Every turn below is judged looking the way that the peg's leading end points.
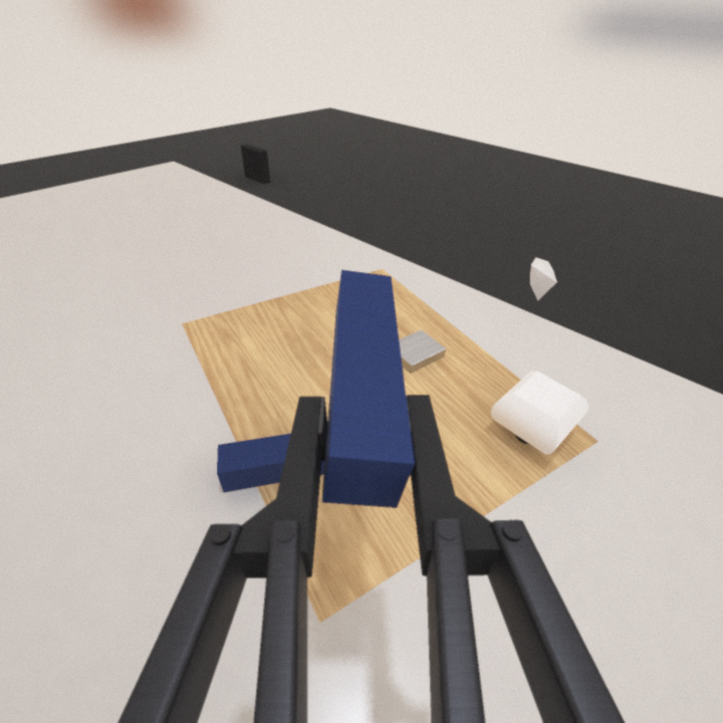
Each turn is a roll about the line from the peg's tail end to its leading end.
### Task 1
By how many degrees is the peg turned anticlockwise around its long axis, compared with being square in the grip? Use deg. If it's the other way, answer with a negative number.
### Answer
-9
